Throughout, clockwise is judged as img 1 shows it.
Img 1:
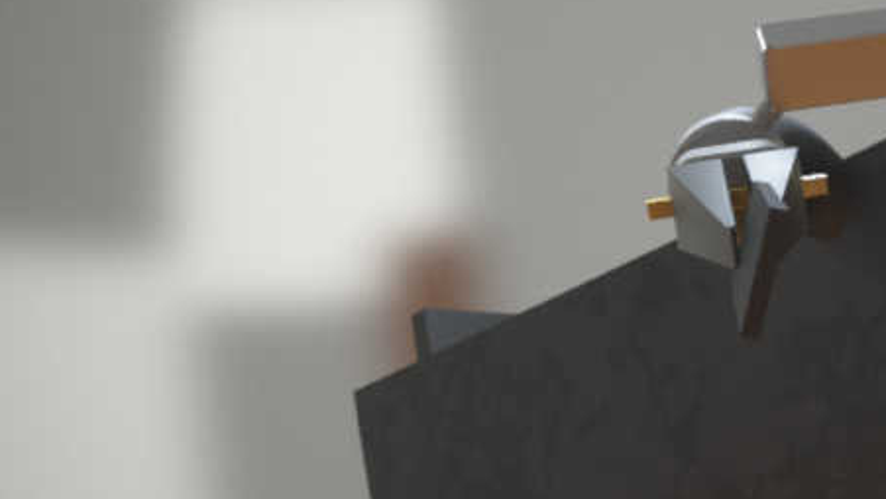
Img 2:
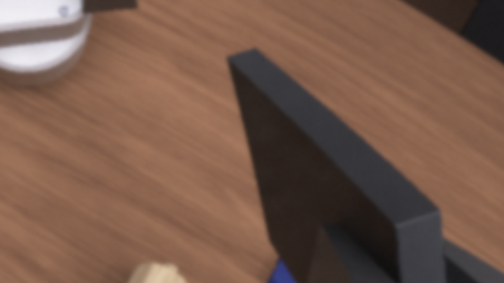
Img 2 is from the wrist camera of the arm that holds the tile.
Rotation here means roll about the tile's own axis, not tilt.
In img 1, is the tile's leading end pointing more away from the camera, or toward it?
Toward

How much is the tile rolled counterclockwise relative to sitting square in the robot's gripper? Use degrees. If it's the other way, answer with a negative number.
-21
